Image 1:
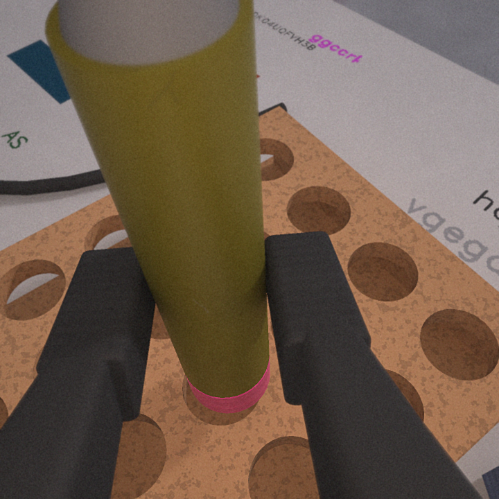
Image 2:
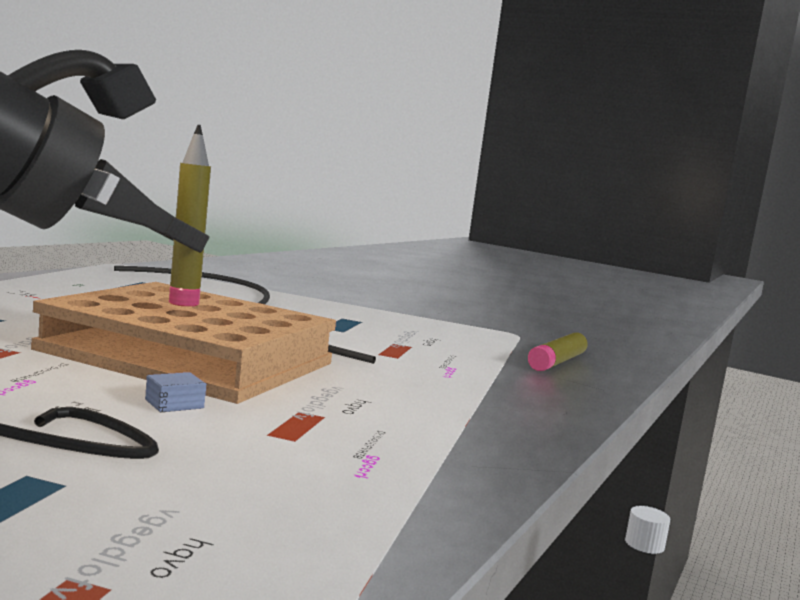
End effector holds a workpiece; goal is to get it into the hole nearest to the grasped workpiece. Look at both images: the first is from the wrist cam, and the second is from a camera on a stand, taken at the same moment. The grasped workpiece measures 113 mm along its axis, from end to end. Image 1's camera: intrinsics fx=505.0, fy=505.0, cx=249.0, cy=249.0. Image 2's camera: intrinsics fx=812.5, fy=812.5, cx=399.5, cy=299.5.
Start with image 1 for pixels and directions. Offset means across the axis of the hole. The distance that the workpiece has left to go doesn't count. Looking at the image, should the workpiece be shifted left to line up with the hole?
Yes
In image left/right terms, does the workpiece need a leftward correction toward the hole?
Yes
